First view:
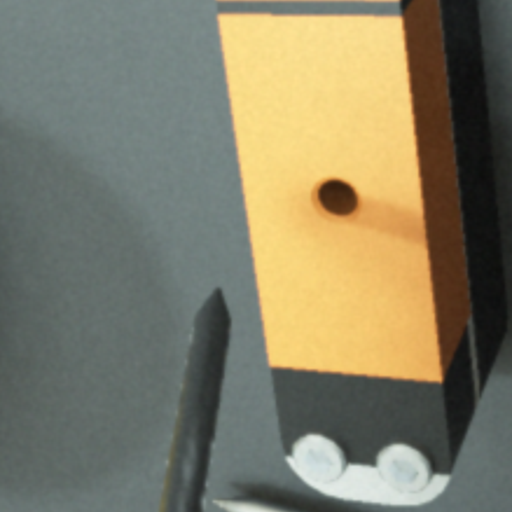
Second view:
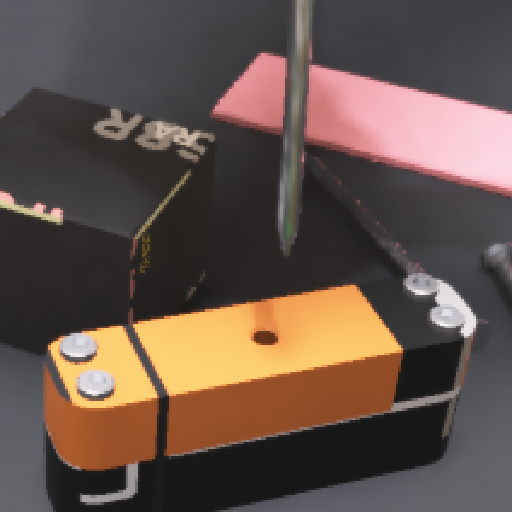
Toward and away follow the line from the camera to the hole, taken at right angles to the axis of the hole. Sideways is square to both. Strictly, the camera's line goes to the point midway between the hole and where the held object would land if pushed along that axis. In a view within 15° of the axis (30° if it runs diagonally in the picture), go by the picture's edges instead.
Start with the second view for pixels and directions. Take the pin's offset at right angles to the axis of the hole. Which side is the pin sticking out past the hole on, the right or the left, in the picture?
right

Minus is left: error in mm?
2 mm

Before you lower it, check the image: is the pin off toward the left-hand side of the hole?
No

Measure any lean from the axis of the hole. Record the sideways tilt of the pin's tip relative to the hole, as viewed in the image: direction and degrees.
Right, 2.9°

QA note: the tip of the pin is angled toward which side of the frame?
Right

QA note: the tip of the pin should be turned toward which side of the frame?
Left

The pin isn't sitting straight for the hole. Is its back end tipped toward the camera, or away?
Away

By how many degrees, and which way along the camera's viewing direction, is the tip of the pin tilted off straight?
14.6° toward the camera

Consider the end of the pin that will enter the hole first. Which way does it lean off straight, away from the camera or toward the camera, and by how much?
Toward the camera, 14.6°

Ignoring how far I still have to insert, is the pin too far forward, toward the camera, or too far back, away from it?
It's too far forward.

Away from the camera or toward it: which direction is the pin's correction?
Away from the camera.

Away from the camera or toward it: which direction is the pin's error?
Toward the camera.
